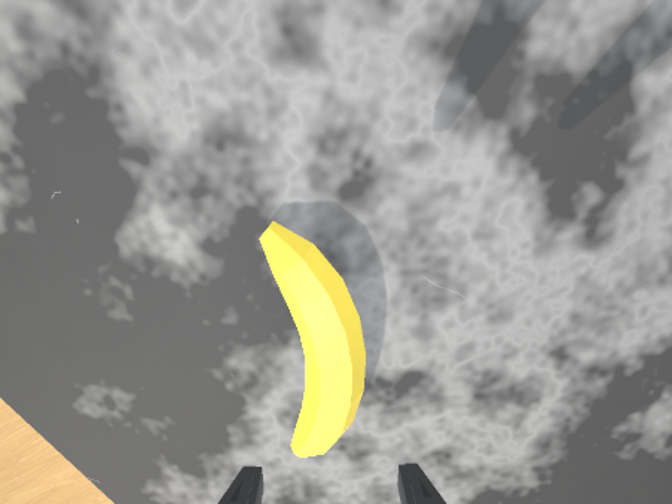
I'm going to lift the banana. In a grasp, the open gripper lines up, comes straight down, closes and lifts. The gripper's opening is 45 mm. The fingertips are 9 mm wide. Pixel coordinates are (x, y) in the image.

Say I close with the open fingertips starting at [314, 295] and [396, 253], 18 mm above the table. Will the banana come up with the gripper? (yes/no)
no
